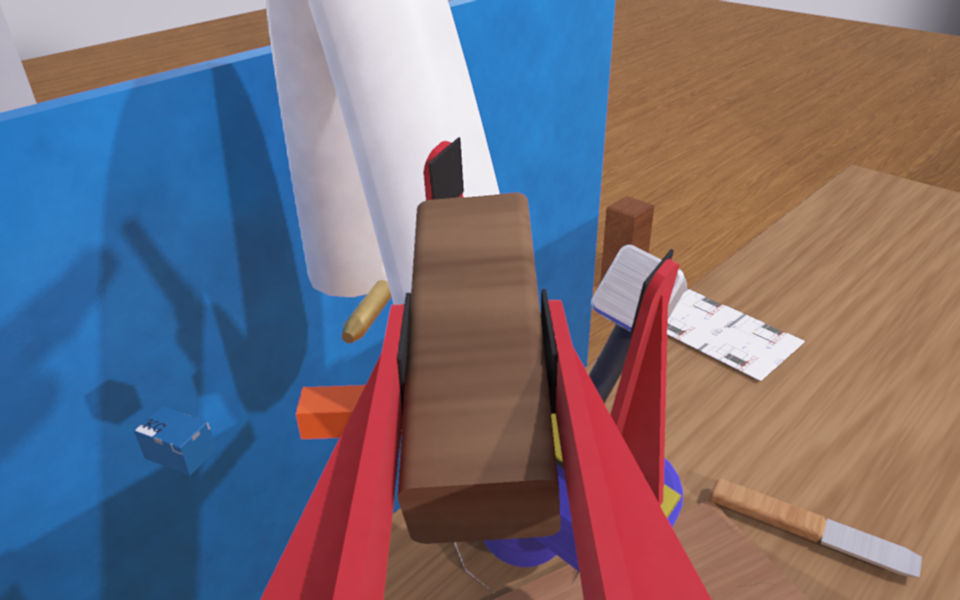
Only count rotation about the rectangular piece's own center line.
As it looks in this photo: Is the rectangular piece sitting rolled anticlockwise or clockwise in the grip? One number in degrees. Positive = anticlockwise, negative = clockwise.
4

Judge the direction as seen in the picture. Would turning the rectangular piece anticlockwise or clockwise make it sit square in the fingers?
clockwise

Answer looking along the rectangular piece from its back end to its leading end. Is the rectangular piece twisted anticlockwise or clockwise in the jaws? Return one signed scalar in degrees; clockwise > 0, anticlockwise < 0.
-4

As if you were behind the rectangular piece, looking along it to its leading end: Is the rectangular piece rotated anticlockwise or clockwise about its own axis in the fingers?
anticlockwise
